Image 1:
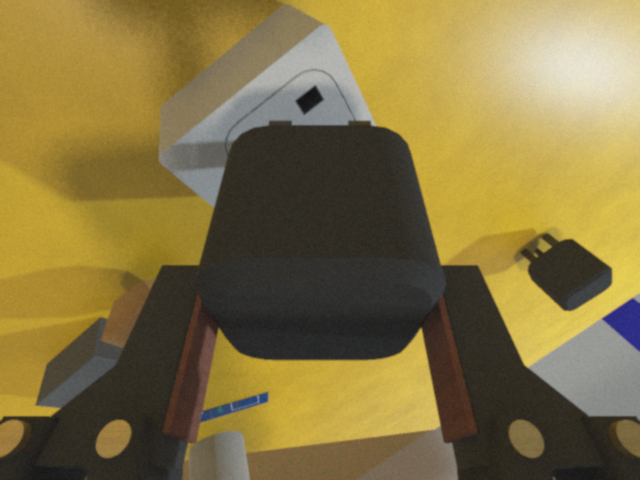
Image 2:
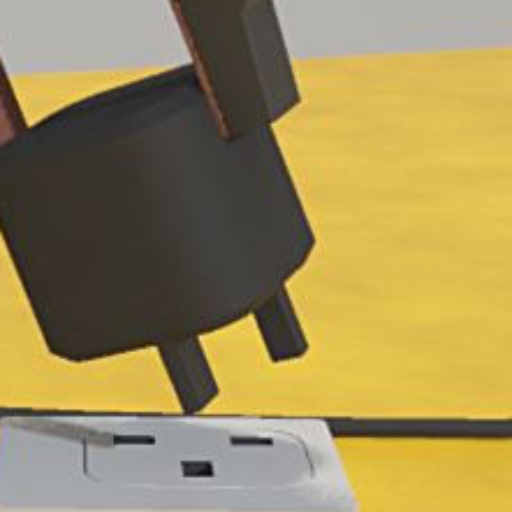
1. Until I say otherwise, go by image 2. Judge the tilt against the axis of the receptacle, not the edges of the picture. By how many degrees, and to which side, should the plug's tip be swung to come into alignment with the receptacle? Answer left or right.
21 degrees, left
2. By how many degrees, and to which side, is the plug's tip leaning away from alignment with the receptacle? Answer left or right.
21 degrees, right
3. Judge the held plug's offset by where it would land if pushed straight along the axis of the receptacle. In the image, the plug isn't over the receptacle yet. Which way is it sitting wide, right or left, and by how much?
Right, 4.3 mm
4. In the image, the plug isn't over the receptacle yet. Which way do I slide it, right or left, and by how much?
Left, 4.3 mm
